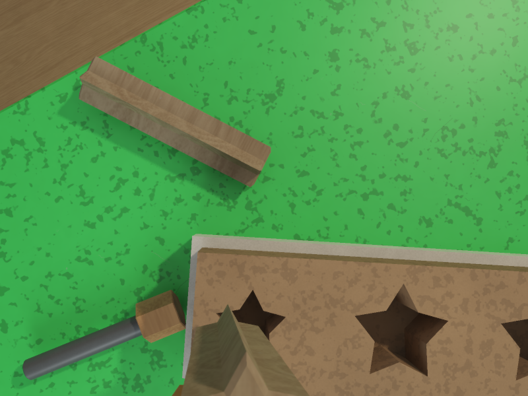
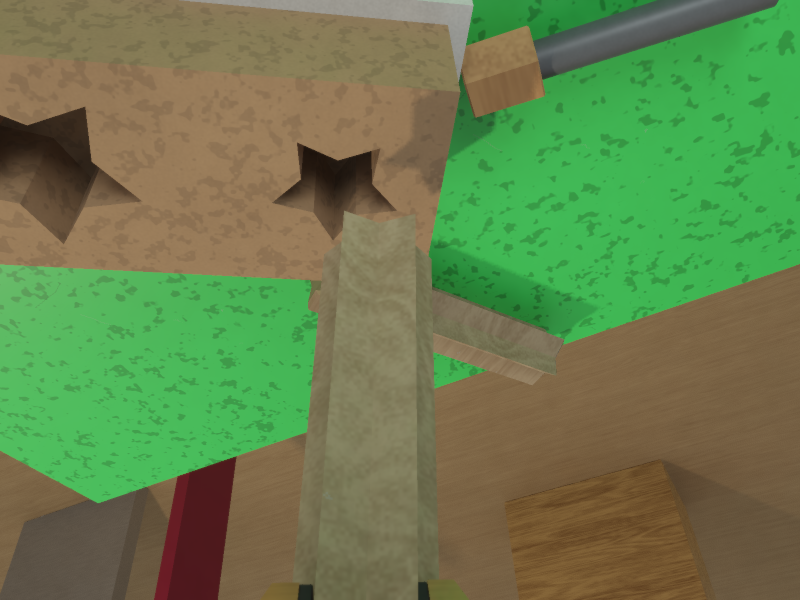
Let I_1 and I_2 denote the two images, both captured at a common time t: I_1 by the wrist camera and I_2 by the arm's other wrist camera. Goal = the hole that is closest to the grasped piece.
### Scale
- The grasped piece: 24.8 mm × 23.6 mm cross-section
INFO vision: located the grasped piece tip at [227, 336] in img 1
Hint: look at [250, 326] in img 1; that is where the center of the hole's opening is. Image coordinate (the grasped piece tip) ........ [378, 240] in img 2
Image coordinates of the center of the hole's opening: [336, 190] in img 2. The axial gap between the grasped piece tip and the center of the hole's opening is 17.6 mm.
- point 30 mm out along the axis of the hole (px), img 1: [253, 345]
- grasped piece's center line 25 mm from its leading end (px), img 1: [229, 347]
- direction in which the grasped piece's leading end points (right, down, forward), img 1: [-0.11, 0.13, 0.98]
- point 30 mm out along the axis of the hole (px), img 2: [333, 278]
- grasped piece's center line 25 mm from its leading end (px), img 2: [375, 331]
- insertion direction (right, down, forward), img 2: [-0.04, -0.73, 0.68]
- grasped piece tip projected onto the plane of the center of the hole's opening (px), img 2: [376, 192]
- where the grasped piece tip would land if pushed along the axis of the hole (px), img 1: [227, 326]
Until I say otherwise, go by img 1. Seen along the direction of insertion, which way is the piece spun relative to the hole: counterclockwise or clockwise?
It's spun counterclockwise.
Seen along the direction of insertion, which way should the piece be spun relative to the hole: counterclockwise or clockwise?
It should be spun clockwise.
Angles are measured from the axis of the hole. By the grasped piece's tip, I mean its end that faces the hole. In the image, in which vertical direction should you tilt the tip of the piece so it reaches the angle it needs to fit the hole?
Up
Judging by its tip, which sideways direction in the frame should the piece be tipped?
Right
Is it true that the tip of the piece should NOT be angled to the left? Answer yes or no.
yes
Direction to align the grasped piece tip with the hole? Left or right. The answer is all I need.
right
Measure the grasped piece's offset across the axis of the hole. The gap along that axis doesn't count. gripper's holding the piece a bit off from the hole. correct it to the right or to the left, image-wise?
to the right
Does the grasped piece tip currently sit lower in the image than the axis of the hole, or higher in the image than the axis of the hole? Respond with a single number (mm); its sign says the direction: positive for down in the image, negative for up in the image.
-0.4
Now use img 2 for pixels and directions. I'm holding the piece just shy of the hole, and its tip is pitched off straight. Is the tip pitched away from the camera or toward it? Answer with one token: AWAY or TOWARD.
TOWARD
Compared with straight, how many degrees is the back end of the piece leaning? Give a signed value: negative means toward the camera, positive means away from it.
+6°
